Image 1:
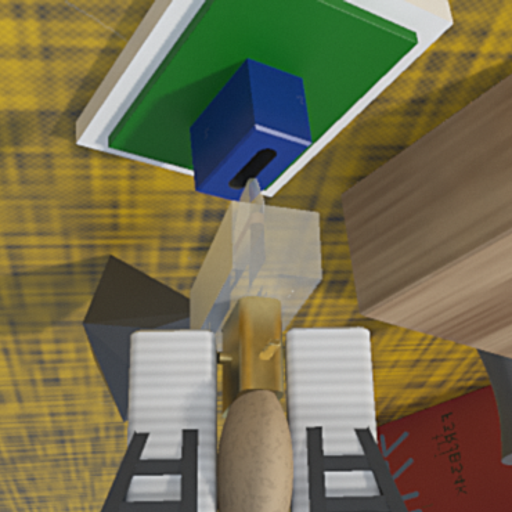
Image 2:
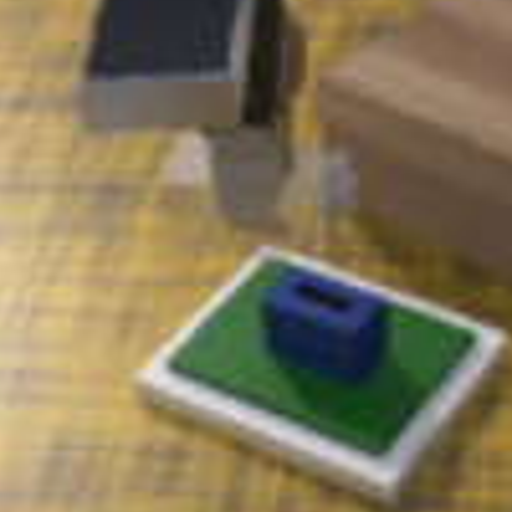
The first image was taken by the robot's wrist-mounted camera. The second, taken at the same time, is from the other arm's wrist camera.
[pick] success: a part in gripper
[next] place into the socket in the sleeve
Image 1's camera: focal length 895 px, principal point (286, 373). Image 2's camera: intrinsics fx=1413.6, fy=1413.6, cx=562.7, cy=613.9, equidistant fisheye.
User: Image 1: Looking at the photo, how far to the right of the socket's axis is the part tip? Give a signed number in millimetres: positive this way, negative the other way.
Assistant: -0.9

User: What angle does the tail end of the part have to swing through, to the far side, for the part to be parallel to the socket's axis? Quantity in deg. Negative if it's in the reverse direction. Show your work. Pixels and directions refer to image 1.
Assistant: If it were straight, the part would be seen about 57° from end-on
It's seen about 57° from end-on
Its tail end leans 57 - 57 = 0°
=> 0

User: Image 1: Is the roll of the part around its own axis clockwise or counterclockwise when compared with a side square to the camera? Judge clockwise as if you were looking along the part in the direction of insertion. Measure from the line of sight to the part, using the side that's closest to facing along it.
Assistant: clockwise

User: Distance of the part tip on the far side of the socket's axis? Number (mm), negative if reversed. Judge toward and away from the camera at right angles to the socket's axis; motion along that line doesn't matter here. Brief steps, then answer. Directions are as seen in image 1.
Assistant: Image 1: tip at (248, 189), socket at (252, 169)
Image 2: tip at (263, 260), socket at (322, 296)
Let g be the gap along the axis, d the offset away from image 1's camera, and s the offset to the right in image 1
s ≈ -0.9 mm
In image 1 it looks 2.7 mm out along the axis: 0.82 g + 0.57 d = 2.7
In image 2 it looks -8.8 mm across the axis (right is positive): 1.0 d + 0.02 s = -8.8
Solving: g = 9.4 mm, d = -8.8 mm
=> -8.8

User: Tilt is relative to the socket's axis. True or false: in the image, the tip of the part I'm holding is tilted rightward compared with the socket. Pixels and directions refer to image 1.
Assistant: True

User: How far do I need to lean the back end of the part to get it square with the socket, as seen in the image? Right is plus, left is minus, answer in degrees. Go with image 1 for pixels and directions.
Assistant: 5°

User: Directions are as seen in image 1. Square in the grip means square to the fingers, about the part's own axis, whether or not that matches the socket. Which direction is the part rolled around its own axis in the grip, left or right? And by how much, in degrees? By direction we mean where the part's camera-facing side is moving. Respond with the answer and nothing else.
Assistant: right, 15 deg

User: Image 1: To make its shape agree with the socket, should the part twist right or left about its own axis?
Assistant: right

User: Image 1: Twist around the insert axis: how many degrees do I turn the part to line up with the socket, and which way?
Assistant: 17°, clockwise

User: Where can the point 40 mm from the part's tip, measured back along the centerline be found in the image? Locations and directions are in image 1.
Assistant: (253, 464)

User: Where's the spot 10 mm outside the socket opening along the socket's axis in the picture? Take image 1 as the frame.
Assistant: (258, 225)

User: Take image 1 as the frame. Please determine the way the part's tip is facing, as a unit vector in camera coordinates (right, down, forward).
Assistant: [-0.03, -0.93, 0.36]

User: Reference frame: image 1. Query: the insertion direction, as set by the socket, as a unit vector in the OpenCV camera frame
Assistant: [-0.11, -0.92, 0.37]

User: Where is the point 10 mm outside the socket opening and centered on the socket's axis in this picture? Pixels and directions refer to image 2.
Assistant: (319, 249)

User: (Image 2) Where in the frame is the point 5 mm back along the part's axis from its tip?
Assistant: (260, 238)

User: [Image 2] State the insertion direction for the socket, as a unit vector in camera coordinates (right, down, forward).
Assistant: [-0.06, 0.58, 0.82]

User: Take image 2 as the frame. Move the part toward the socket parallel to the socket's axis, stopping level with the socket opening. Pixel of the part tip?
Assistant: (268, 305)

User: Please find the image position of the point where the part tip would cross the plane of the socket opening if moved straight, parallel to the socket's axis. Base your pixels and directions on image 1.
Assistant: (242, 135)
